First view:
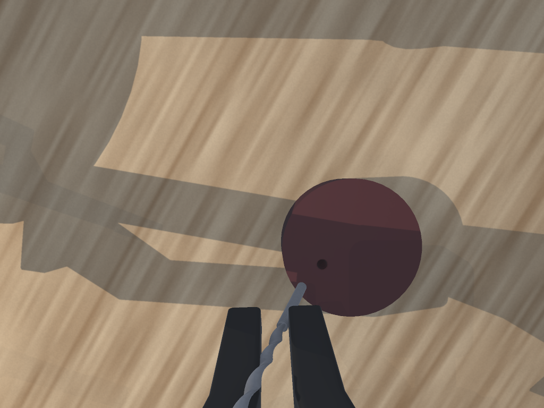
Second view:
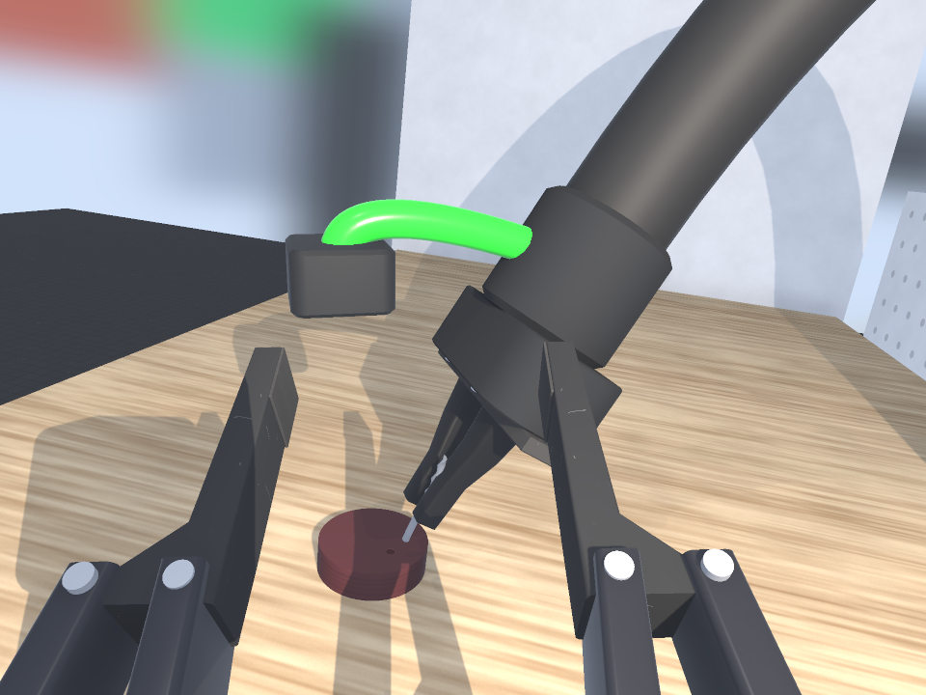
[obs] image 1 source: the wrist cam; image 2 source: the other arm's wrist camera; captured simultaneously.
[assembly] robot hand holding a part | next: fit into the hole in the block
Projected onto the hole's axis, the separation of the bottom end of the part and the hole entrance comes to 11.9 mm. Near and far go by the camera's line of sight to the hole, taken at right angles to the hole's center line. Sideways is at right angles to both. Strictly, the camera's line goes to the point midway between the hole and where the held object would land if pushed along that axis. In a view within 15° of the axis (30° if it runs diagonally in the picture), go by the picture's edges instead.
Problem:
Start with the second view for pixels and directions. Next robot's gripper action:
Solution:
Swing the part's rear end 14° to the left and 16° away from the viewer, pivoting on its leading end. Move the part 6.2 mm to the left and 7.3 mm away from the viewer. Then push it straight in.
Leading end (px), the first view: [302, 286]
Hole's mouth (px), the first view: [322, 264]
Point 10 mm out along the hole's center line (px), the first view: [326, 272]
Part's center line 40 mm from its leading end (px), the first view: [261, 368]
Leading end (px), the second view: [405, 539]
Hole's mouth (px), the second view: [390, 551]
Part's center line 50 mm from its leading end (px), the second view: [442, 463]
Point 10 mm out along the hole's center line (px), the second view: [392, 532]
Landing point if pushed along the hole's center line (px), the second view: [403, 562]
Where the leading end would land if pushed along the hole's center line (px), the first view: [299, 275]

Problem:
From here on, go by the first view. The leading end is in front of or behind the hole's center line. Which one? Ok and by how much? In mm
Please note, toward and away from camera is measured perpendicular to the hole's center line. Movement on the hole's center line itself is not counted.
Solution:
Behind, 0.4 mm

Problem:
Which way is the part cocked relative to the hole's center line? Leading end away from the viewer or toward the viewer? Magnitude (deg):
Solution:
Toward, 1°
